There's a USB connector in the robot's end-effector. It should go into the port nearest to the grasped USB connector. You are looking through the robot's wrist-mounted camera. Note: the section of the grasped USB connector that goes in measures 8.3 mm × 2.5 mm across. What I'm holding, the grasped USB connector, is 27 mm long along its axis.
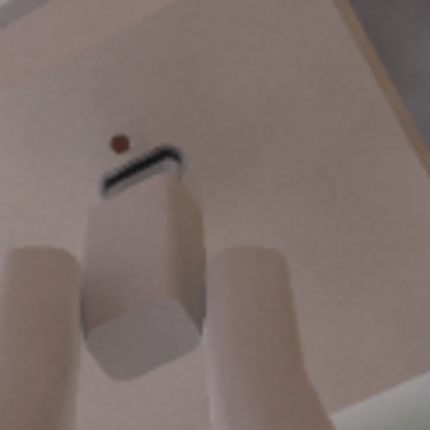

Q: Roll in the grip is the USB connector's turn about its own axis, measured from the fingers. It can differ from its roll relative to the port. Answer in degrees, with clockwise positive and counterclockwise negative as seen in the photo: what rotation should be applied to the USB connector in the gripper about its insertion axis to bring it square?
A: +30°
